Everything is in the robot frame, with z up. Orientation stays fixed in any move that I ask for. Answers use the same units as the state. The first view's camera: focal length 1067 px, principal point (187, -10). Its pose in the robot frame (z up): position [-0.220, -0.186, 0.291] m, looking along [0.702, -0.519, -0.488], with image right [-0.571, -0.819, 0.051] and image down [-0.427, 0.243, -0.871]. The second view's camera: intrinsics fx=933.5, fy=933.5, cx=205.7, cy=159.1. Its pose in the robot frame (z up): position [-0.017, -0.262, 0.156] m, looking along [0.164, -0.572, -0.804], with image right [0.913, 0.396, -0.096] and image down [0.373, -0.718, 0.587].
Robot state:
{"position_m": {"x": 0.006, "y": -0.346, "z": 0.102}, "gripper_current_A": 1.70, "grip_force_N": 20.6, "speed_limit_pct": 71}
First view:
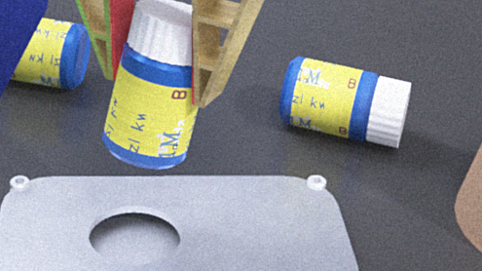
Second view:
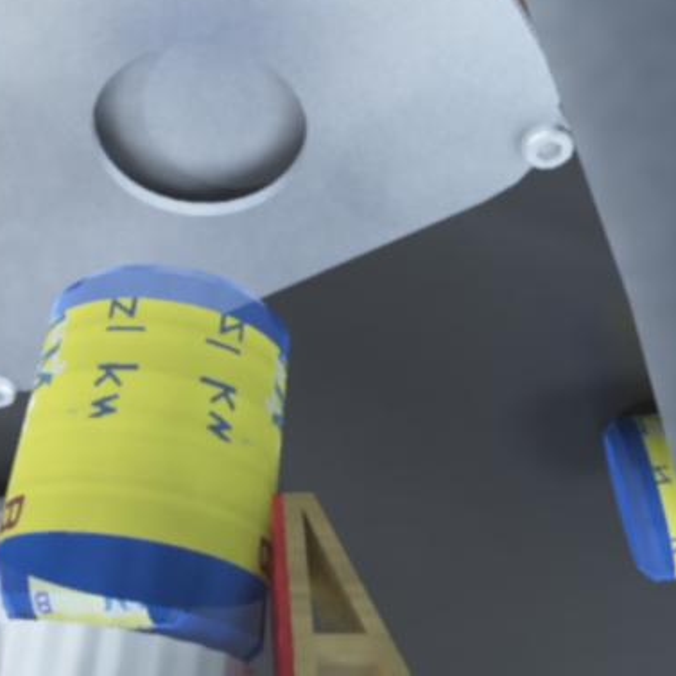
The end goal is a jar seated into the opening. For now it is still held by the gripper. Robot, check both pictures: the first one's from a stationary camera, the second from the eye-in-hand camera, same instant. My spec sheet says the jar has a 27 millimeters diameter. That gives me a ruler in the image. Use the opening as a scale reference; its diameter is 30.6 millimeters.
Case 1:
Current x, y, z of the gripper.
{"x": 0.006, "y": -0.346, "z": 0.102}
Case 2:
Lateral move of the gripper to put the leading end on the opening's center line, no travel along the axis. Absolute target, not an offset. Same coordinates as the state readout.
{"x": 0.007, "y": -0.344, "z": 0.102}
